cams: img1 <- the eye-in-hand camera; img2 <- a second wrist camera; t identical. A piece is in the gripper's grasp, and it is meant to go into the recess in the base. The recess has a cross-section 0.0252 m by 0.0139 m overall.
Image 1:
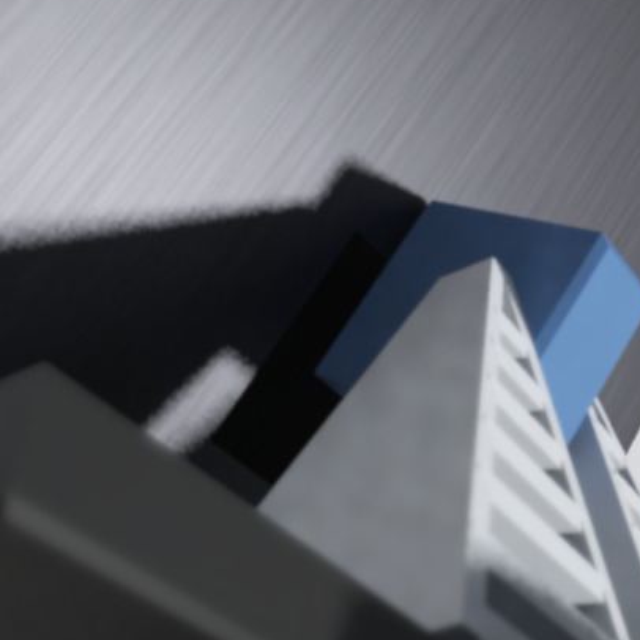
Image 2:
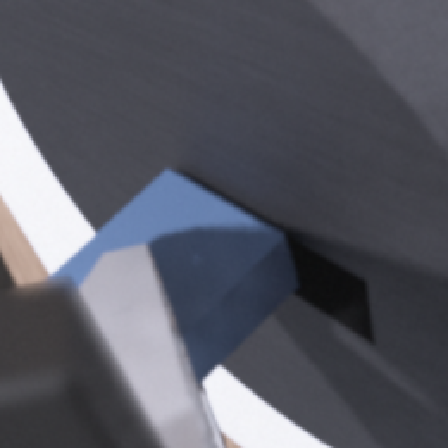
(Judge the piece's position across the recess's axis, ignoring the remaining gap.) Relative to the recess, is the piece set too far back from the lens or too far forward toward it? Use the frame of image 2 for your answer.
Too far back from the lens, 2.7 mm.
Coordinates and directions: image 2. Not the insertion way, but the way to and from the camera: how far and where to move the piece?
2.7 mm closer to the camera
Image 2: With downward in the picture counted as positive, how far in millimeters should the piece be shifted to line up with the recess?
+9.8 mm
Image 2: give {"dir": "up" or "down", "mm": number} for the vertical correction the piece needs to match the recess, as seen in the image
{"dir": "down", "mm": 9.8}
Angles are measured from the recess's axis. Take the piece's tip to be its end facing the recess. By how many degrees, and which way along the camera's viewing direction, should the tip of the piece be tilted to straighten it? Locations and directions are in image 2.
2° away from the camera
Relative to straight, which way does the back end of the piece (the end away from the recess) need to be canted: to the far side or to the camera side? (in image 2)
Camera side
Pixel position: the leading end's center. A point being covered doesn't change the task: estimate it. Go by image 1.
(398, 311)
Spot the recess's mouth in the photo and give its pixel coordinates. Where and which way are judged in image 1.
(326, 367)
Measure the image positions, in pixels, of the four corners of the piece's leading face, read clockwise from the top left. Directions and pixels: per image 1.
(426, 210), (470, 259), (370, 412), (319, 368)
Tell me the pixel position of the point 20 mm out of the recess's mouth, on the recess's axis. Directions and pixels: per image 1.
(462, 424)
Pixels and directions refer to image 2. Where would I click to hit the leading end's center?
(235, 221)
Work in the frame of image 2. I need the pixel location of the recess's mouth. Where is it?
(293, 268)
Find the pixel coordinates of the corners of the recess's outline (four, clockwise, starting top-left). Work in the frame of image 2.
(216, 194), (366, 280), (375, 346), (236, 258)
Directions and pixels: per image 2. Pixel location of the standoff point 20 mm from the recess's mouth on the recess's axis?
(186, 369)
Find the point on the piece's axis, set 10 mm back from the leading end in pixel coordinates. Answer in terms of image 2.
(184, 270)
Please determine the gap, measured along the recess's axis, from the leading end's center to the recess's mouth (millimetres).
0.4
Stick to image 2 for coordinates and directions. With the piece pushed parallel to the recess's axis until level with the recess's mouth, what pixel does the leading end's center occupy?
(237, 220)
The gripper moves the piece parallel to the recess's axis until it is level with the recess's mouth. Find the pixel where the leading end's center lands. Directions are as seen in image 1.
(396, 310)
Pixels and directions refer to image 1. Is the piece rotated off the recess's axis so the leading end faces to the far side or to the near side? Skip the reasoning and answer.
Far side
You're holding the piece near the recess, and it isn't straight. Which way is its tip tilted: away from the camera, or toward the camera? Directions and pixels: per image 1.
away
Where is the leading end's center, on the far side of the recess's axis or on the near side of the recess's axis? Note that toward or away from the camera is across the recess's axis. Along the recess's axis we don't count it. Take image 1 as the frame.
Far side
